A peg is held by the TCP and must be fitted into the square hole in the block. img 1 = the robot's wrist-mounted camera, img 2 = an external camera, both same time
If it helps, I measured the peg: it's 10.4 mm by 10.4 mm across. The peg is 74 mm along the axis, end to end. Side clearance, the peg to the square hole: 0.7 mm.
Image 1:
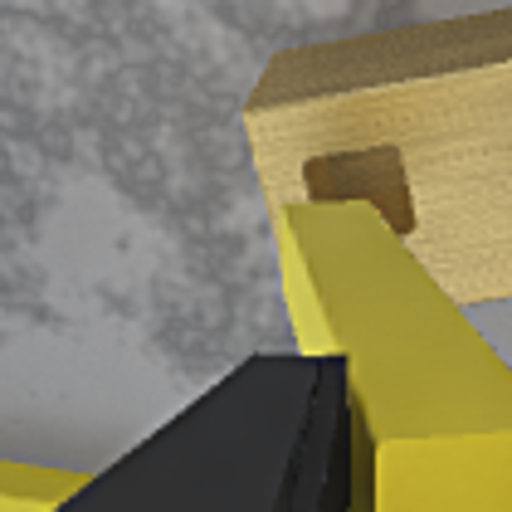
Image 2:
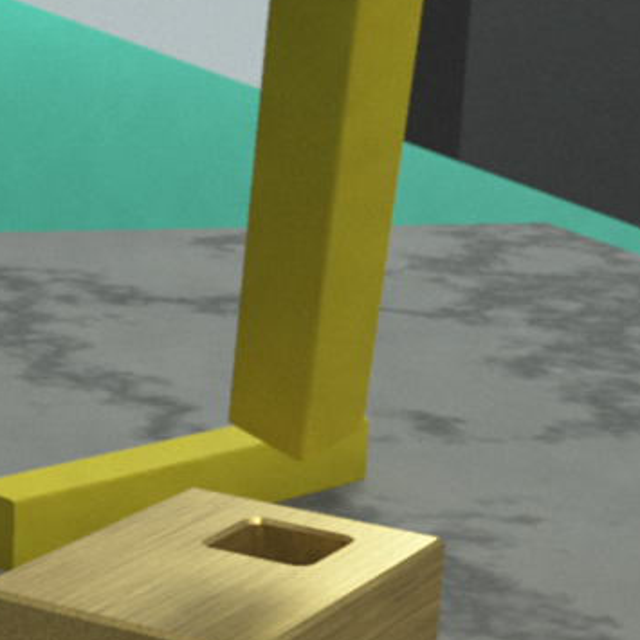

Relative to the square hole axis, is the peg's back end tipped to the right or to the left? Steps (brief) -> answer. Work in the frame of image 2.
Tip at (295, 423)
30 mm back along its center line: (326, 159)
If it were straight, that would be at (314, 131)
The difference has a component of 14.1 px to the right
At about 10.33 px/mm, that's 14.1 / 10.33 = 1.4 mm
Its back end leans asin(1.4 / 30) = 3° that way, so its tip points to the left
So: right
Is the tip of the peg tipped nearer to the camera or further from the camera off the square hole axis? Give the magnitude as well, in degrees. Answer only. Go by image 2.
further, 18°
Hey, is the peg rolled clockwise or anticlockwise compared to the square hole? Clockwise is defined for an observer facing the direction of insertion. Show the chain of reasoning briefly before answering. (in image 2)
Across its tip, its midline runs from (258, 402) to (333, 444)
Matched to the square hole, that would run from (251, 407) to (340, 440)
So it's rolled about 13° clockwise
So: clockwise
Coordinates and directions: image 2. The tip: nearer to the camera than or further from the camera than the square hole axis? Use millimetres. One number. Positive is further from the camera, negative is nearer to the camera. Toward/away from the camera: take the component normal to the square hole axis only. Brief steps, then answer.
Image 2: tip at (295, 423), square hole at (278, 540)
Image 1: tip at (327, 246), square hole at (361, 198)
Let g be the gap along the axis, d the offset away from image 2's camera, and s the offset to the right in image 2
s ≈ 1.0 mm
In image 2 it looks 12.2 mm out along the axis: 0.95 g + 0.3 d = 12.2
In image 1 it looks -2.6 mm across the axis (right is positive): -0.64 d - 0.77 s = -2.6
Solving: g = 11.9 mm, d = 2.9 mm
So: 2.9
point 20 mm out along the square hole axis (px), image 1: (345, 271)
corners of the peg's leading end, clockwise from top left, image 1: (280, 202), (372, 200), (373, 289), (281, 291)
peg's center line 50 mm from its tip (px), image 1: (398, 384)
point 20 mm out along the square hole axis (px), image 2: (290, 351)
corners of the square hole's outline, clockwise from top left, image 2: (200, 543), (254, 516), (354, 537), (303, 566)
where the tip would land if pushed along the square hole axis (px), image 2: (288, 533)
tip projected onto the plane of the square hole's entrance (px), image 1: (338, 205)
